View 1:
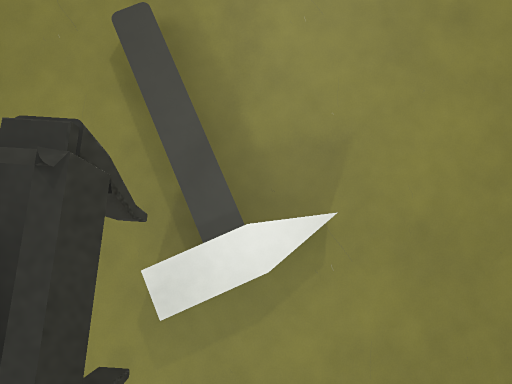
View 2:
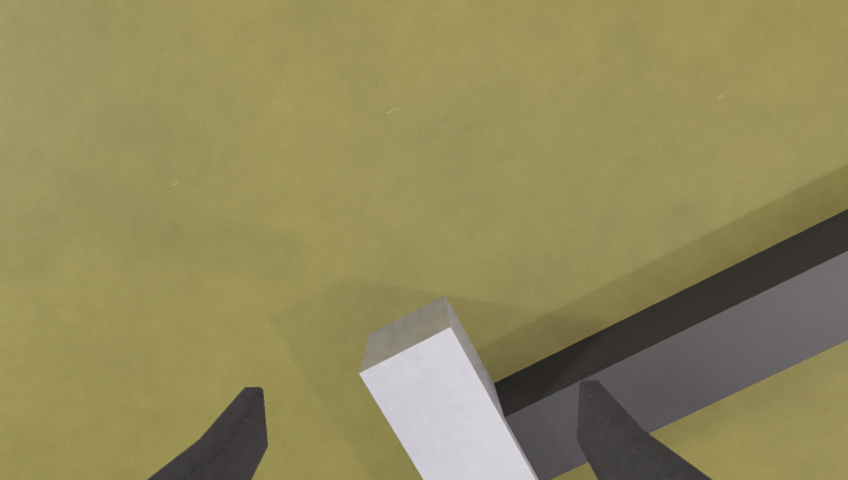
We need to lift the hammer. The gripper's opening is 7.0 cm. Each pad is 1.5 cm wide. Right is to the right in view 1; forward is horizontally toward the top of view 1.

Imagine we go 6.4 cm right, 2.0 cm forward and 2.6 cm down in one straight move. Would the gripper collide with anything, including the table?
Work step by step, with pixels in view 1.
Path of the gripper's tip: (122, 292) to (253, 252)
Height above the table: 7.4 cm to 4.8 cm
Nothing is in the way.
Answer: No.
